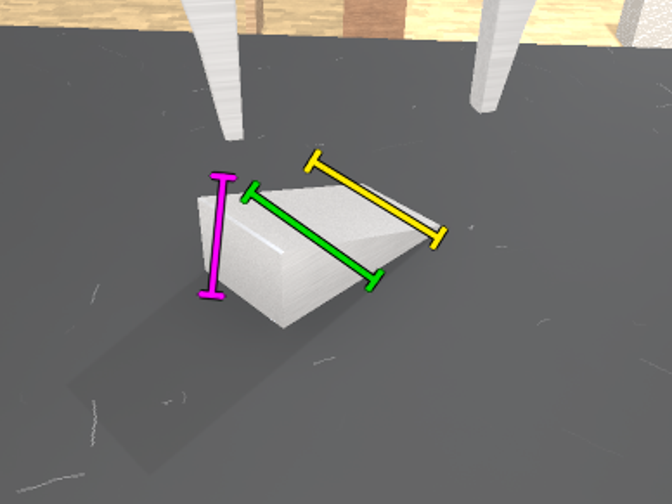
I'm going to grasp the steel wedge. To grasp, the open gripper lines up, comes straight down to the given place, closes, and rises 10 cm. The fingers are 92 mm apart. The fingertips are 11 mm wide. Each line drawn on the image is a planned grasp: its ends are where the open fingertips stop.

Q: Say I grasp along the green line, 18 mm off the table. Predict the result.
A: It's held firmly, and lifts cleanly.
